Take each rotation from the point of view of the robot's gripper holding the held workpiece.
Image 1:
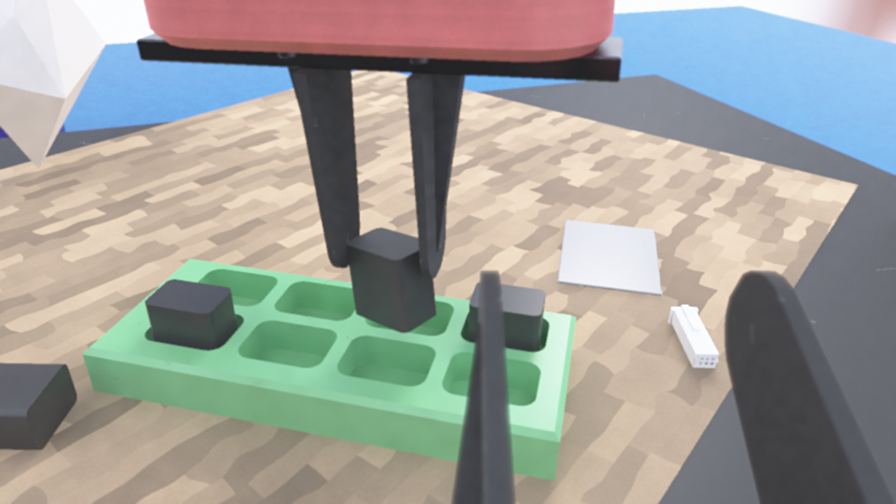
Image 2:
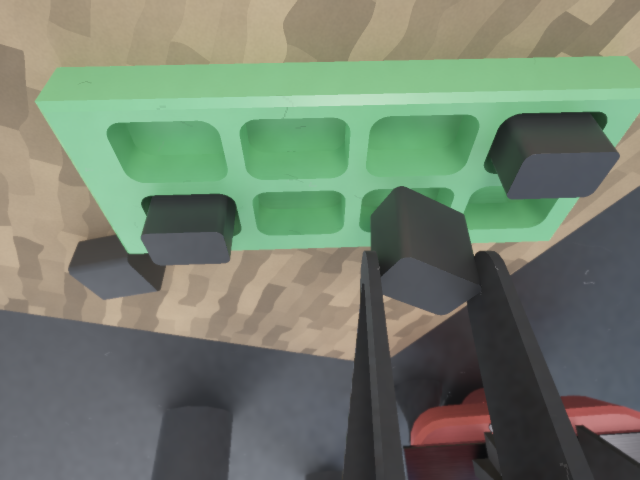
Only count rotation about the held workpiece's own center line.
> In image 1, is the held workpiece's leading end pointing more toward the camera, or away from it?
away
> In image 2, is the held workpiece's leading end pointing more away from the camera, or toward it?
away
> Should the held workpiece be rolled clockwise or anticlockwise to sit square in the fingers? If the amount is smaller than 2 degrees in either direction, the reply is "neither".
anticlockwise
